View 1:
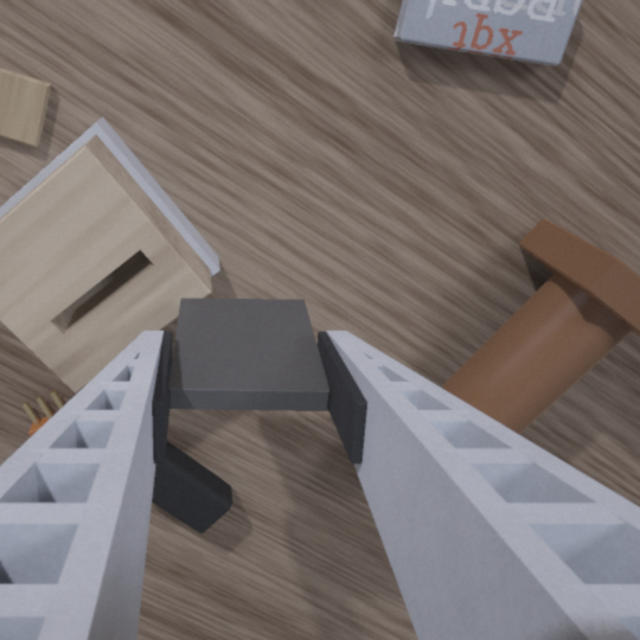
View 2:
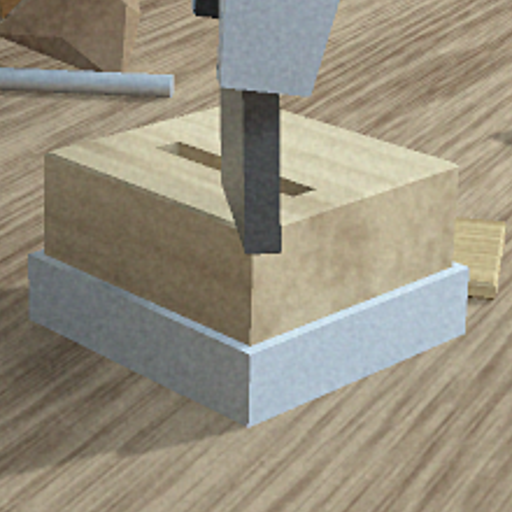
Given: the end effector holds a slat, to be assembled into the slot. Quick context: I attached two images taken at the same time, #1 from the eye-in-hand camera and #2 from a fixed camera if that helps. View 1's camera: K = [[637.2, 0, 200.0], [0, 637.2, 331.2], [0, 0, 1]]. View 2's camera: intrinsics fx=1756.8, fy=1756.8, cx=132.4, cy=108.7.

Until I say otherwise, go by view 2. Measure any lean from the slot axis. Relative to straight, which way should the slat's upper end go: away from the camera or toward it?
Its upper end should go toward the camera.
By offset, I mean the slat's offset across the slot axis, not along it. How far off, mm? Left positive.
-2.6 mm
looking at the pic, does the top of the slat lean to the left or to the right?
left
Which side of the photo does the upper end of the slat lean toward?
The left.
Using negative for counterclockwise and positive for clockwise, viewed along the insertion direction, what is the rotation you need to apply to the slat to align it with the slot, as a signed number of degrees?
-39°
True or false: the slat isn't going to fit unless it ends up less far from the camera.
False
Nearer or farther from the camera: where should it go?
farther
